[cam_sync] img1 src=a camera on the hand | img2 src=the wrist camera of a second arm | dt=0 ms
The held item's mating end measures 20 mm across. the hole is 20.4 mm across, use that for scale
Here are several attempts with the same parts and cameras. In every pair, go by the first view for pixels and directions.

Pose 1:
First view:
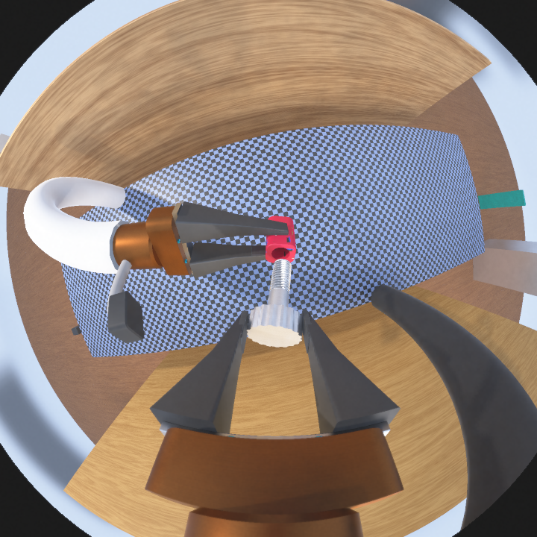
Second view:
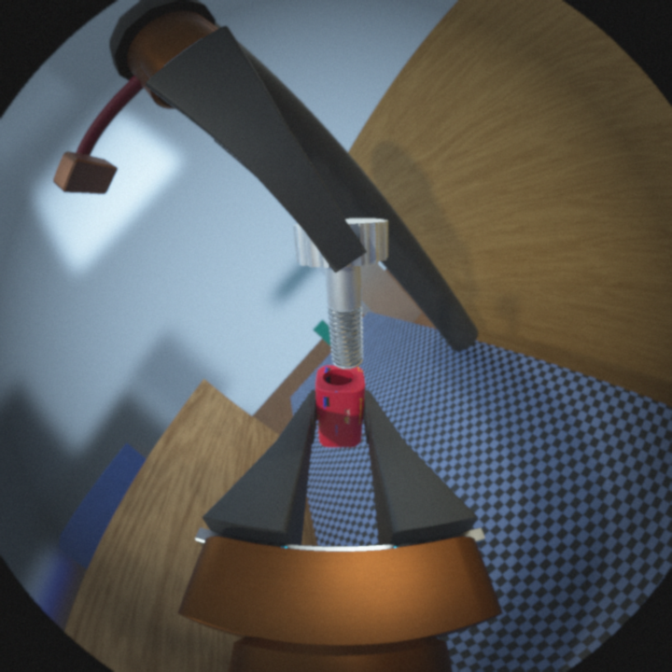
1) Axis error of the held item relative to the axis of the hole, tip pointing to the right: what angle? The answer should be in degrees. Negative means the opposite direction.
+6
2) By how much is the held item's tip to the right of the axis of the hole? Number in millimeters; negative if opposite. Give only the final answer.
+1.6
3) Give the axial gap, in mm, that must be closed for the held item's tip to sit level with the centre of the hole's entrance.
10.6 mm

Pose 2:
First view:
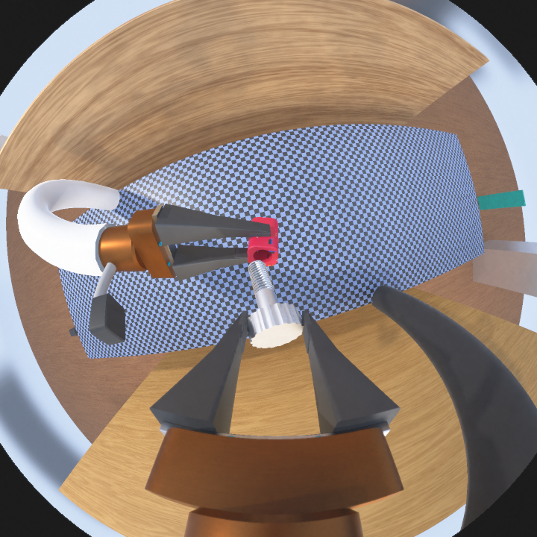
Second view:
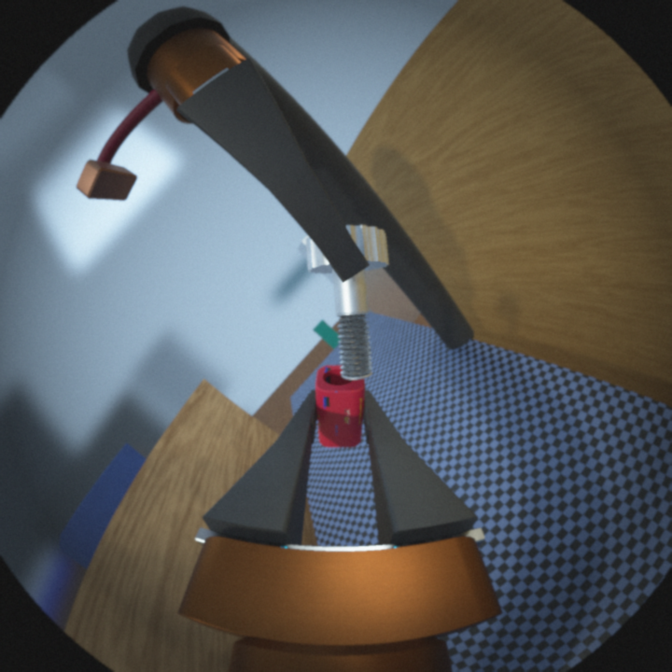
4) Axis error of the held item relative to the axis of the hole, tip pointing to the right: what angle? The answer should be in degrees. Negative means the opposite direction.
-15
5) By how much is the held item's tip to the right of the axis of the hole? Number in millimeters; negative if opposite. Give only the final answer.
-6.0
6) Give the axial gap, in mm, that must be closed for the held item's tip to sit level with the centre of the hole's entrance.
4.8 mm

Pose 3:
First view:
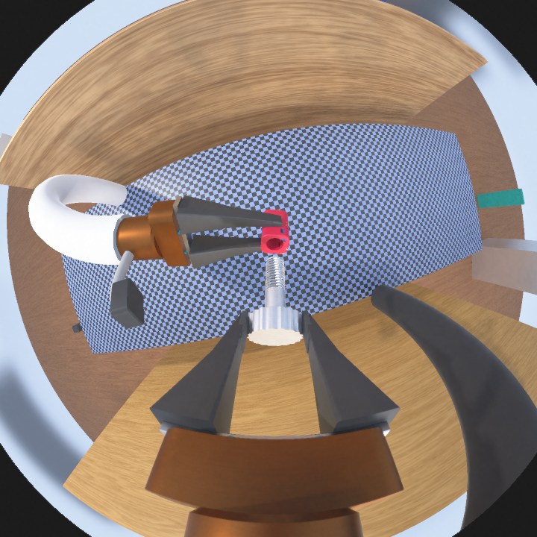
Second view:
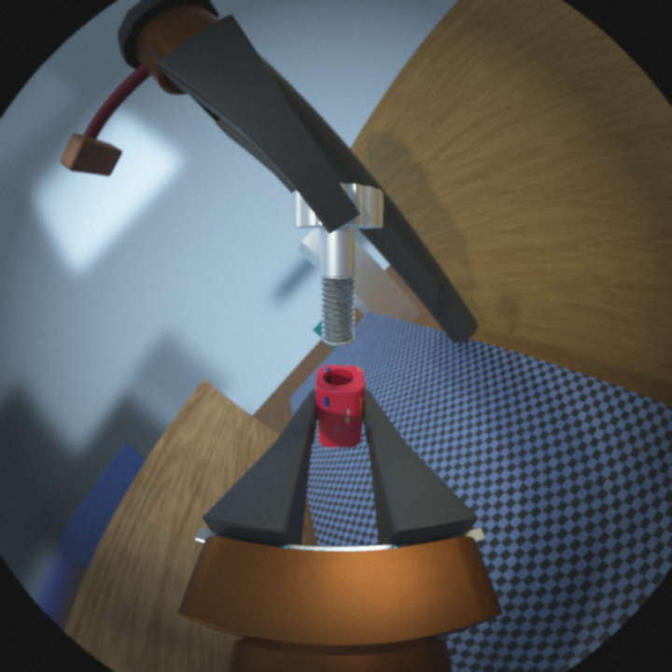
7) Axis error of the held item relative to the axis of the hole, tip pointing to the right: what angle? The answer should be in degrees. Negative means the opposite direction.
0
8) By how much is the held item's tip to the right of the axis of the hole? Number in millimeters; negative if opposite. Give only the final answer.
0.0
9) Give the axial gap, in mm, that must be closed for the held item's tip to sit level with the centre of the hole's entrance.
26.6 mm

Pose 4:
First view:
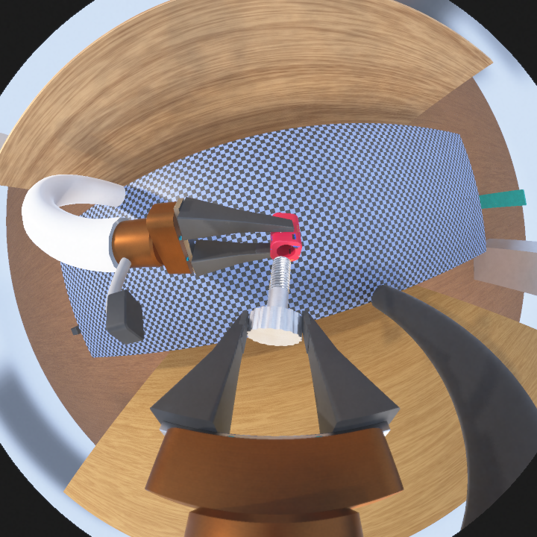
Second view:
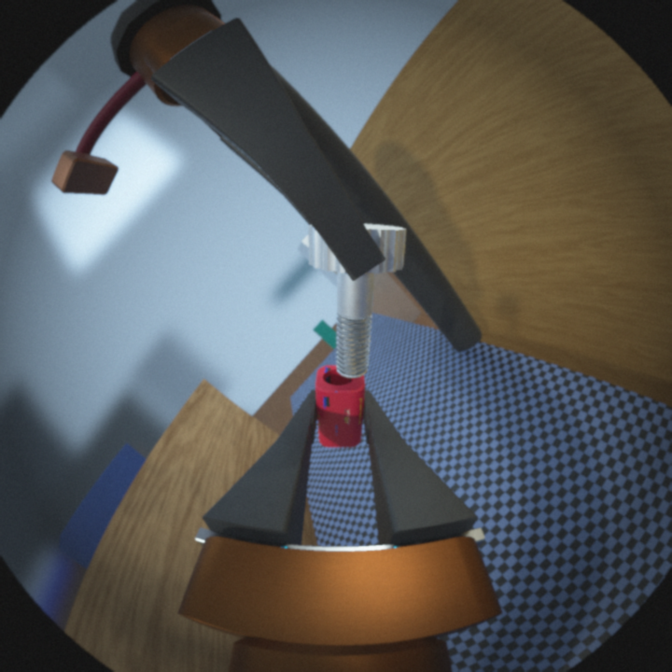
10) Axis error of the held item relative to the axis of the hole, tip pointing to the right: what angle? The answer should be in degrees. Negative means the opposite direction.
+6
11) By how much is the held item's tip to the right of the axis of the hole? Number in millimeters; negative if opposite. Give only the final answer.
-4.9
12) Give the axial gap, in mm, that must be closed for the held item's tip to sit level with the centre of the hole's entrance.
7.8 mm
